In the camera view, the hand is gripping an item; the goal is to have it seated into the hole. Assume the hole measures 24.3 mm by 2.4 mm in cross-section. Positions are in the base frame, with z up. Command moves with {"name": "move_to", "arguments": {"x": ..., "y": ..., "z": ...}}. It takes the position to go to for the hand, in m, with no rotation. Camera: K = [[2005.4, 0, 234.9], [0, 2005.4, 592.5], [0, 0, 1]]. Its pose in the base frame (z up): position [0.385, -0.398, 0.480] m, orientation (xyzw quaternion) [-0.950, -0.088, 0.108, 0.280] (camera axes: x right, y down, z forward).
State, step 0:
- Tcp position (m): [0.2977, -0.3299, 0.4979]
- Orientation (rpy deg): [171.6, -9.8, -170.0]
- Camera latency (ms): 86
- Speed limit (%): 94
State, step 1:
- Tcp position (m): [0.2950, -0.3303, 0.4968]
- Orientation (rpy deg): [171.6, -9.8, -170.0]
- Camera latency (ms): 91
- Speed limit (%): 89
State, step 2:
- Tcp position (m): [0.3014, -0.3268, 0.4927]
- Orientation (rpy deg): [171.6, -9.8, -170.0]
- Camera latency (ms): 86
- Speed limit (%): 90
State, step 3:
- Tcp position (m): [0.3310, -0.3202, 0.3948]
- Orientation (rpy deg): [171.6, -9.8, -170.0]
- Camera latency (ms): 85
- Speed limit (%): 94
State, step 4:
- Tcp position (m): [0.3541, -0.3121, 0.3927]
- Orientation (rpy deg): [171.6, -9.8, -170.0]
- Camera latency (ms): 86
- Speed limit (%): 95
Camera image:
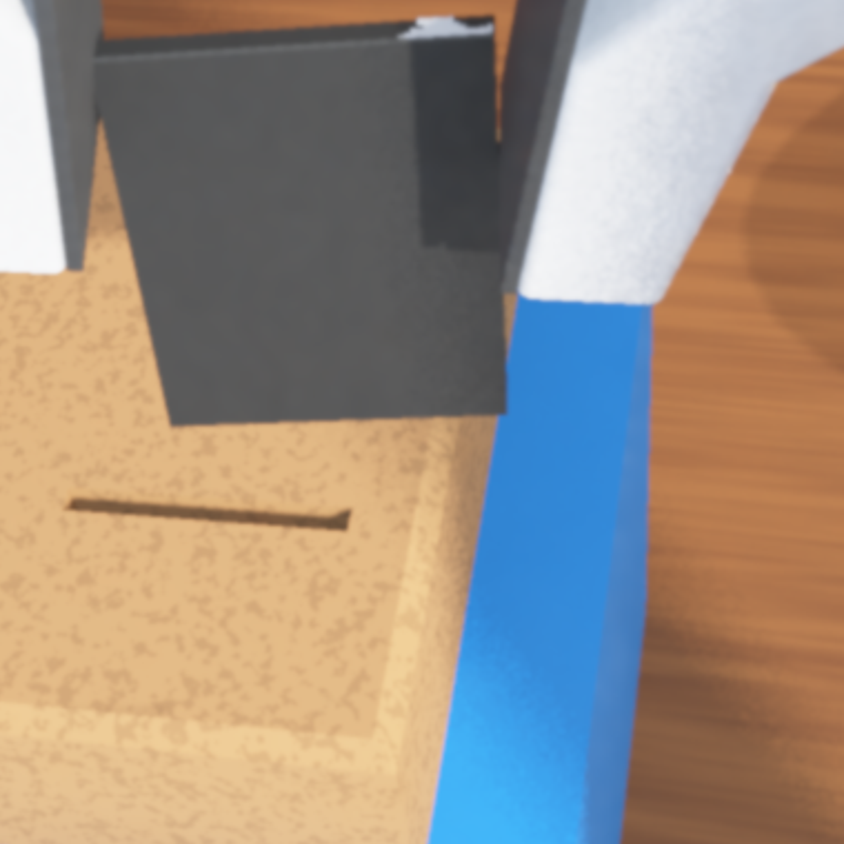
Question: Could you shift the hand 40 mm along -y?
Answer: {"name": "move_to", "arguments": {"x": 0.3541, "y": -0.3521, "z": 0.3927}}
